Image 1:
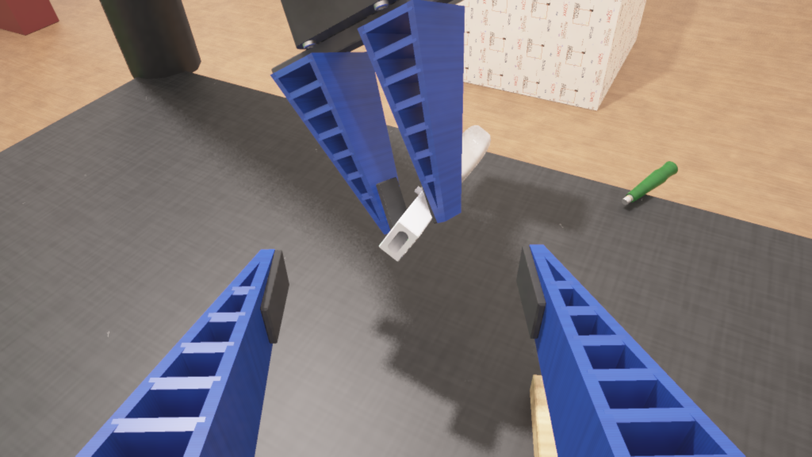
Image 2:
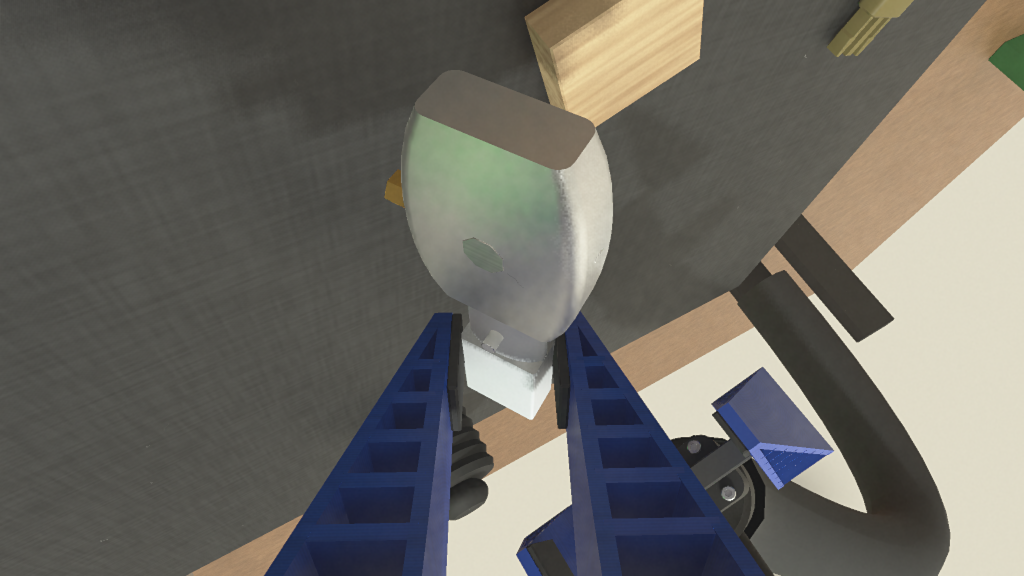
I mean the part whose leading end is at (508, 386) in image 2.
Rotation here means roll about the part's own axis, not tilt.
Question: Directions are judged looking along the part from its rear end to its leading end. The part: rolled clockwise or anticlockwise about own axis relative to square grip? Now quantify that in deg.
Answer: Clockwise, 31 deg
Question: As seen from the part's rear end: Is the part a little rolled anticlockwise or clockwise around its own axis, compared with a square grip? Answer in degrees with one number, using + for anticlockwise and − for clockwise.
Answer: -31
